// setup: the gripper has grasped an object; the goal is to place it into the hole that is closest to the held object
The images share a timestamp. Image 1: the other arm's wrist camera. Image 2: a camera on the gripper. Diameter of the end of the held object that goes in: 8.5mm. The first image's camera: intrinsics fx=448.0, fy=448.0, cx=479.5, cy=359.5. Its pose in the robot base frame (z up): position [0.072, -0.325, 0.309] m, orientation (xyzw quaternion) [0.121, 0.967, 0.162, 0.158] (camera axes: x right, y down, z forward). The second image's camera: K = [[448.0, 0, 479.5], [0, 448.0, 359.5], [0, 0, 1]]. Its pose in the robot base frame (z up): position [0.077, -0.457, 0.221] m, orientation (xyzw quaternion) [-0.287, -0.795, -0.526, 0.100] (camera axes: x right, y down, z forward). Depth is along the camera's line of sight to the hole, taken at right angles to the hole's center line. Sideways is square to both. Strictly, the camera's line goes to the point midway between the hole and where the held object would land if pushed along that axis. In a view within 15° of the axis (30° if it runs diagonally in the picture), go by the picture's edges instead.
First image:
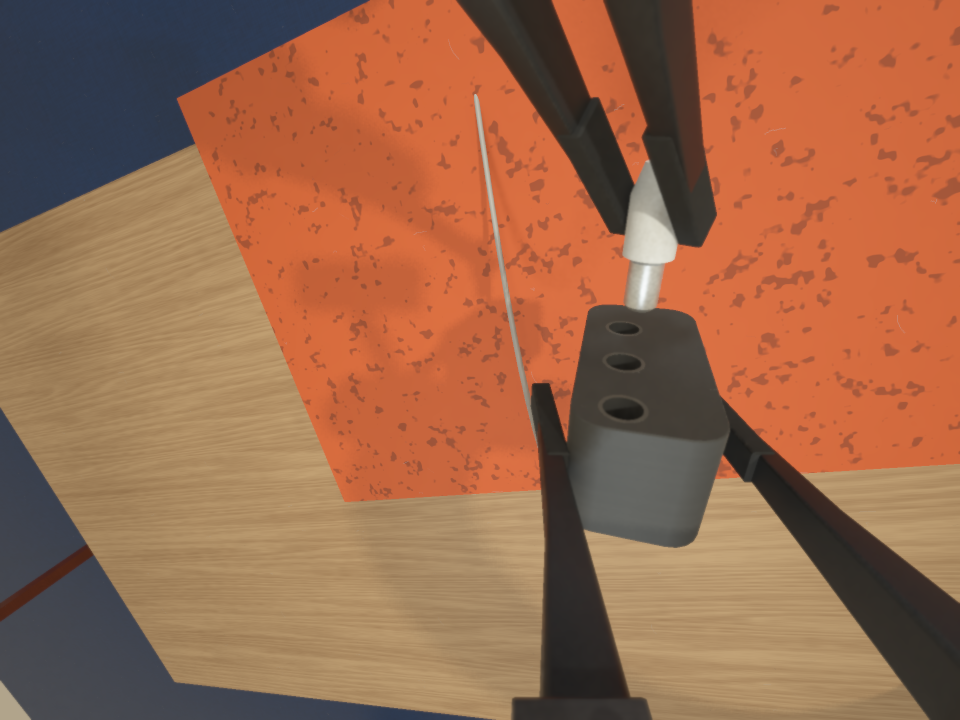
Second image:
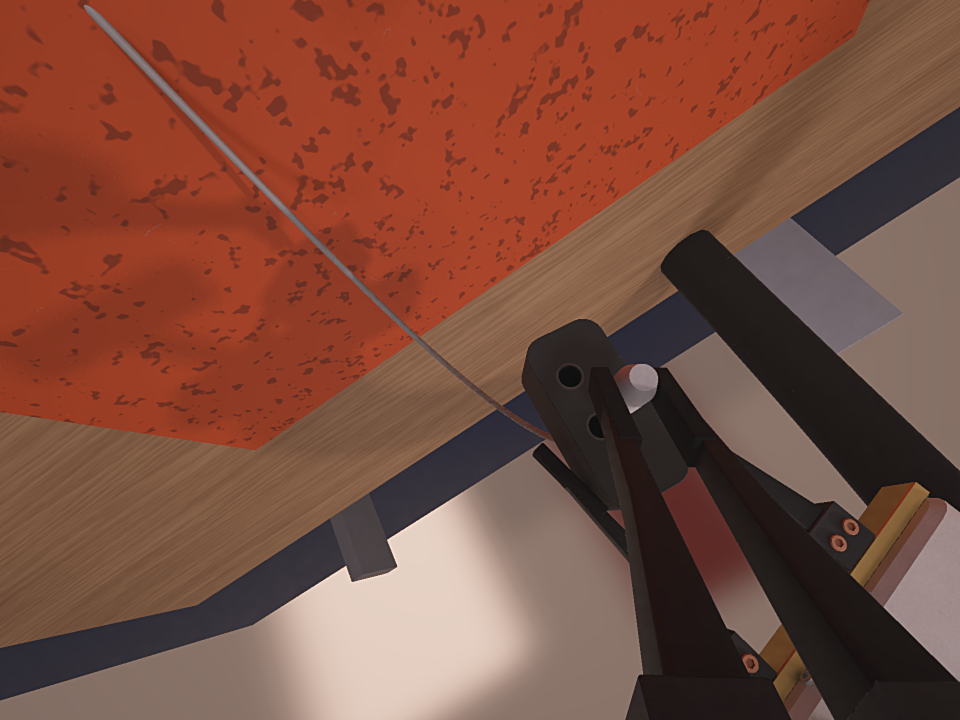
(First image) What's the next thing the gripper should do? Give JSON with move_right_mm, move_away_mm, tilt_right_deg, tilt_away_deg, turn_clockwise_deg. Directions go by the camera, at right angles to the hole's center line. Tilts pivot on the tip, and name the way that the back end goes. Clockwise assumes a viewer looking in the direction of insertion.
{"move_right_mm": -1.8, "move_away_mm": -3.8, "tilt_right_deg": 0, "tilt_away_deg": 1, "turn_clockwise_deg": 0}
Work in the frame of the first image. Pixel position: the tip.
[639, 307]
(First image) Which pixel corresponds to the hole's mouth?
[623, 362]
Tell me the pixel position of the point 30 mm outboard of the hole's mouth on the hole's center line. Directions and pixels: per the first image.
[640, 253]
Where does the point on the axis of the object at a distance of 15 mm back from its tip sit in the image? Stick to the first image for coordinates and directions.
[648, 251]
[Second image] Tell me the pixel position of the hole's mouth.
[600, 426]
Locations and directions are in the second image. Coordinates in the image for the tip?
[609, 406]
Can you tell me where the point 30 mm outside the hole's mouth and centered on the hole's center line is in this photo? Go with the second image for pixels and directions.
[622, 407]
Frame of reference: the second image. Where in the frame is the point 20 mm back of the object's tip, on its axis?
[626, 391]
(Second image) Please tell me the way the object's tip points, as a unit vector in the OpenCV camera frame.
[0.01, 0.33, 0.95]
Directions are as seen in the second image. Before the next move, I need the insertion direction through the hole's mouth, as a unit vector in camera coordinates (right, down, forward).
[0.02, 0.34, 0.94]
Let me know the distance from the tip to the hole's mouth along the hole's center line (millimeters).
15
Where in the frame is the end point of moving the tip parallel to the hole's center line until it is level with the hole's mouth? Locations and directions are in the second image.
[600, 415]
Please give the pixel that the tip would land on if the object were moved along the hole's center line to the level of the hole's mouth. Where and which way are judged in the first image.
[631, 356]
